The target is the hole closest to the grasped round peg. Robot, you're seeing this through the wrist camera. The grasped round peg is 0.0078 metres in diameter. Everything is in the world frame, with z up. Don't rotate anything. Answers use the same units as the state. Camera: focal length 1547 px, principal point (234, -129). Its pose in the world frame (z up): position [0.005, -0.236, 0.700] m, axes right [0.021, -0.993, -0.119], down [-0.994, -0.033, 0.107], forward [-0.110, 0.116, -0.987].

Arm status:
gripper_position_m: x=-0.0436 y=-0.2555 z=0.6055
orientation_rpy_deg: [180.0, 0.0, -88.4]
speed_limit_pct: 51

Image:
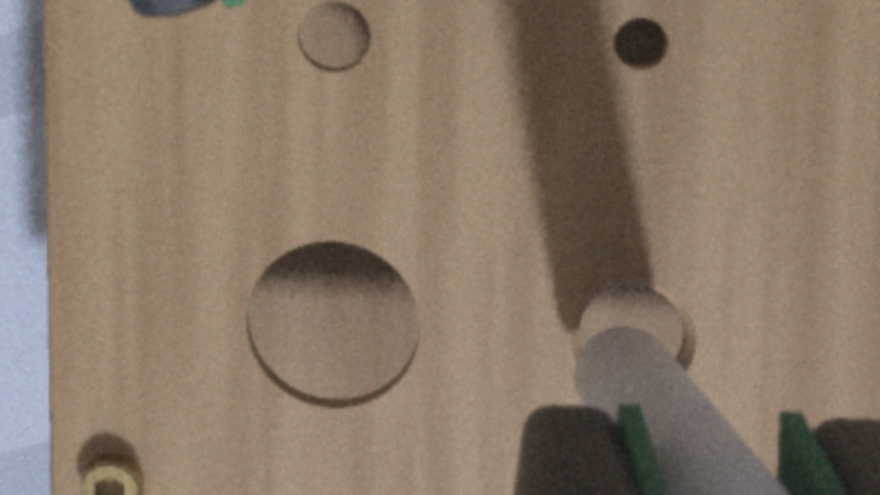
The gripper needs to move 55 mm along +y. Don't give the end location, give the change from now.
x=0.0000 y=0.0550 z=0.0000
